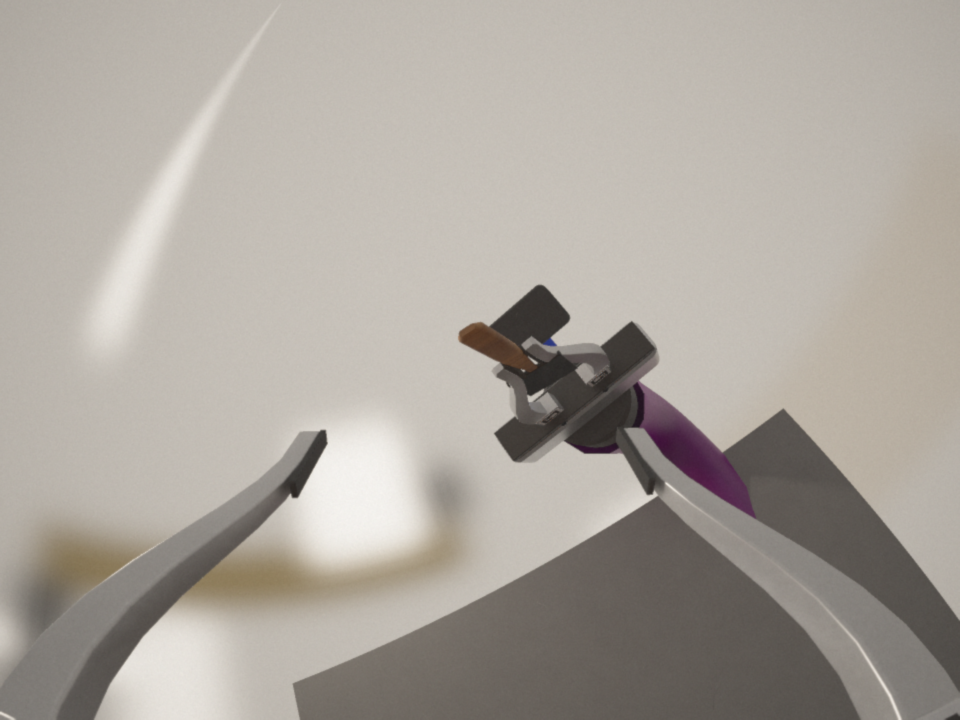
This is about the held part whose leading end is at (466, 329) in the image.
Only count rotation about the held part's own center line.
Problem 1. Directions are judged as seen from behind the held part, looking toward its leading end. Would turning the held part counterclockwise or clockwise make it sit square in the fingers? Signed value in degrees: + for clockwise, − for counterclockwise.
8

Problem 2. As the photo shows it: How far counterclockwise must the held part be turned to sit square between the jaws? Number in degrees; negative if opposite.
8
